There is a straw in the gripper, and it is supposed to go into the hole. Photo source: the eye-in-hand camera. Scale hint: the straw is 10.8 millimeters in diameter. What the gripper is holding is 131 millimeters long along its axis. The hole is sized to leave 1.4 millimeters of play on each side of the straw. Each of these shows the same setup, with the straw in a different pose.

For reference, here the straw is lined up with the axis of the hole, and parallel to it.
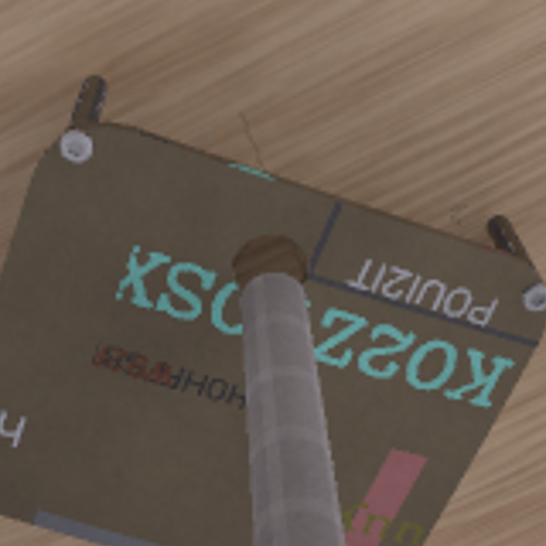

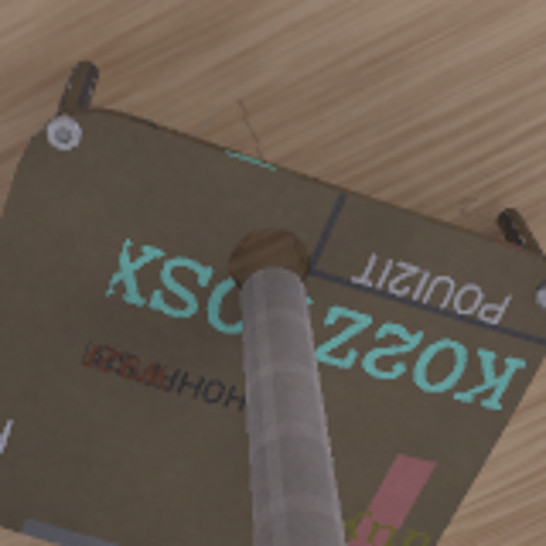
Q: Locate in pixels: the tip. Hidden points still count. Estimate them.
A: x=273, y=295

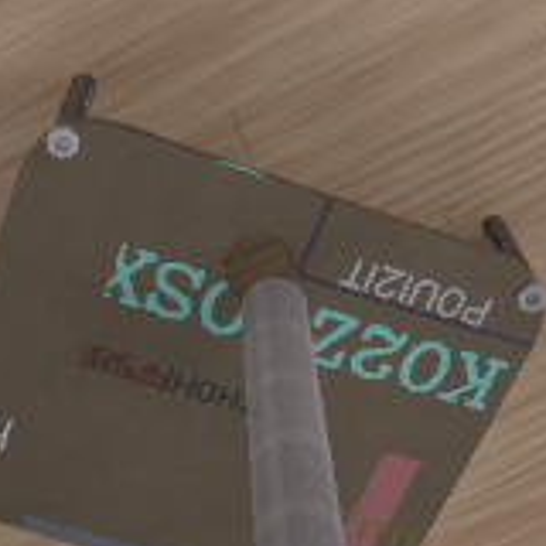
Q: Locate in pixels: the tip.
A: x=274, y=306

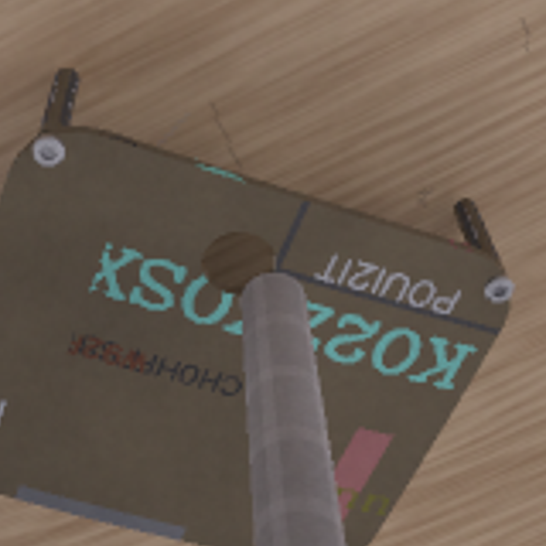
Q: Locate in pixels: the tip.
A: x=273, y=300

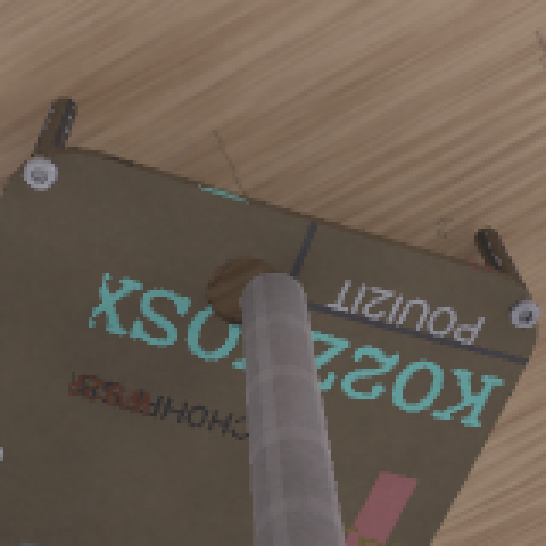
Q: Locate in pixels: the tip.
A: x=273, y=300

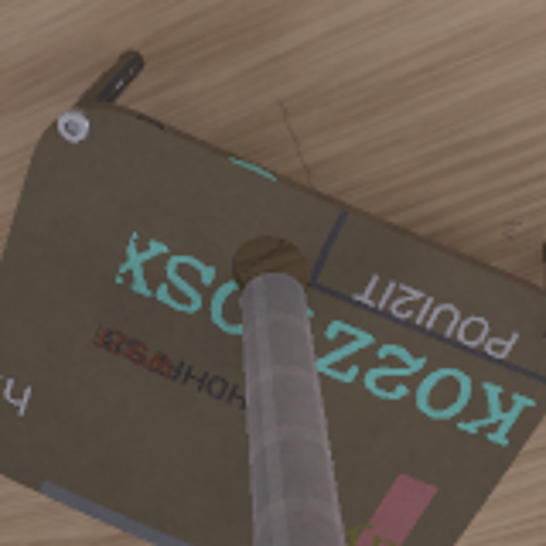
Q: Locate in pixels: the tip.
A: x=273, y=300

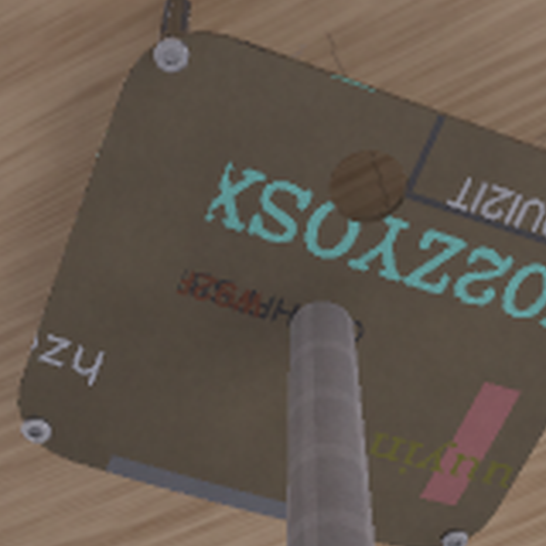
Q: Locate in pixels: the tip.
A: x=321, y=329

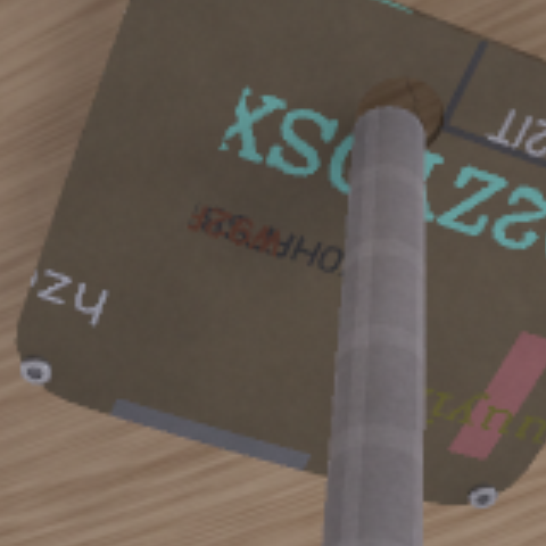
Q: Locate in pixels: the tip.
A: x=388, y=134
